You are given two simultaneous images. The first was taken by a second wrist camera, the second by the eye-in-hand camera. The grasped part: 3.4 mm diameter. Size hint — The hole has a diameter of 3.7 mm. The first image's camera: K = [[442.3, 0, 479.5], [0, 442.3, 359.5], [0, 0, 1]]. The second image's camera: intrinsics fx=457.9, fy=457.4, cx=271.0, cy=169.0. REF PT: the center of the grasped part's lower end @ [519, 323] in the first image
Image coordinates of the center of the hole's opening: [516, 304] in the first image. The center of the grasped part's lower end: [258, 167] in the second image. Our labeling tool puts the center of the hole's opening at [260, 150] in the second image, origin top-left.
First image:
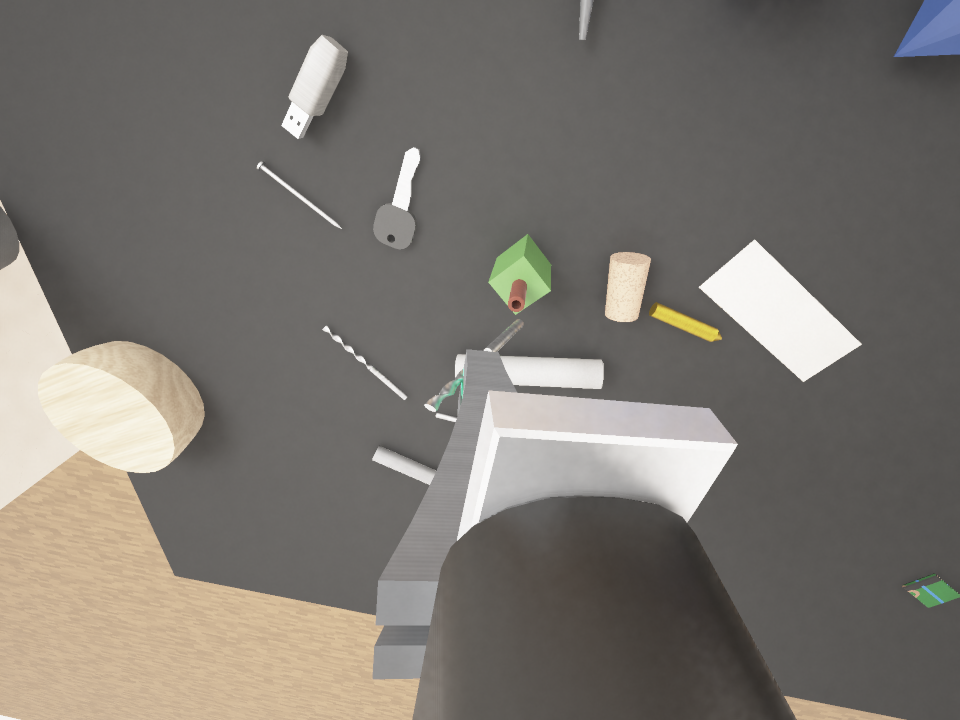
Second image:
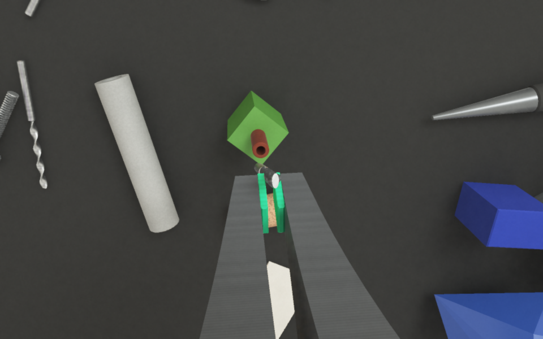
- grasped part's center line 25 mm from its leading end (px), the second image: [263, 171]
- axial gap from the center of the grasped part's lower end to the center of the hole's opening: 11.7 mm
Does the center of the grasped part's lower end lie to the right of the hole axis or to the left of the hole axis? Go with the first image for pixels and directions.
right
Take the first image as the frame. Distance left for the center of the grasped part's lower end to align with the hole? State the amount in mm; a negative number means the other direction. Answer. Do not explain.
2.3
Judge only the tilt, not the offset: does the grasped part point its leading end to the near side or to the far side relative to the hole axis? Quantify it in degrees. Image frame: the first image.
2.1° to the far side
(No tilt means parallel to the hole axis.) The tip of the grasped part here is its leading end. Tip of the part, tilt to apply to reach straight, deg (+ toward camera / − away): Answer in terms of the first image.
2.1°
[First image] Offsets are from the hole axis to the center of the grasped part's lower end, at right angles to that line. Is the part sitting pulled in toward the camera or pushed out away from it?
Pushed out away from the camera, 1.7 mm.
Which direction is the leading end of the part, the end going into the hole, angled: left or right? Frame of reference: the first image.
right
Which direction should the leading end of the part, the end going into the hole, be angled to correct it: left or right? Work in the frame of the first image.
left
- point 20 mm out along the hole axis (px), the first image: [511, 328]
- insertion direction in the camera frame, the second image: [-0.08, -0.36, 0.93]
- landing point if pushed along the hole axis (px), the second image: [257, 156]
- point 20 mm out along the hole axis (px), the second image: [264, 169]
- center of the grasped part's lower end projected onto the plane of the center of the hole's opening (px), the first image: [521, 309]
